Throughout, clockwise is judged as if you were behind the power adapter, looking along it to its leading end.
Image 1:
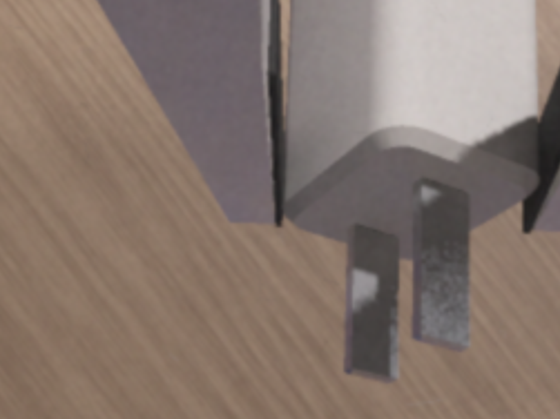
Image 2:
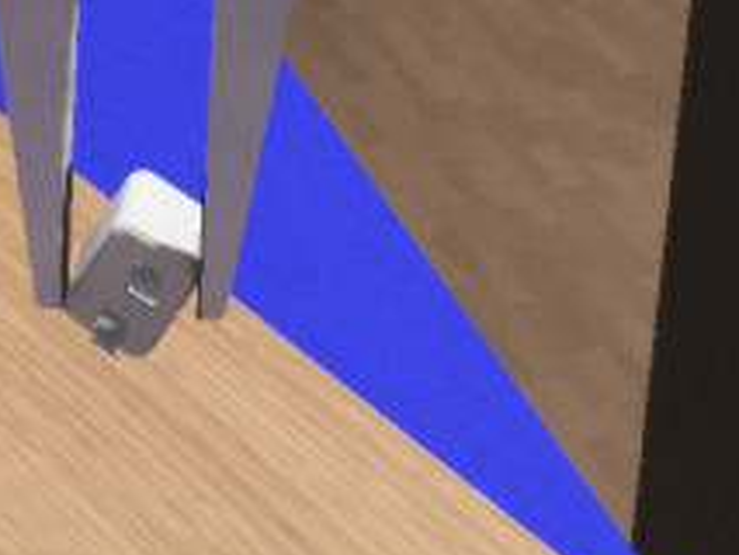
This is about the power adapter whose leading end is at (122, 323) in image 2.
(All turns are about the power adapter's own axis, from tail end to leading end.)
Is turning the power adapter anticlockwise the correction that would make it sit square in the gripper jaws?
no
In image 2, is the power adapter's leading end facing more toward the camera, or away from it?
toward
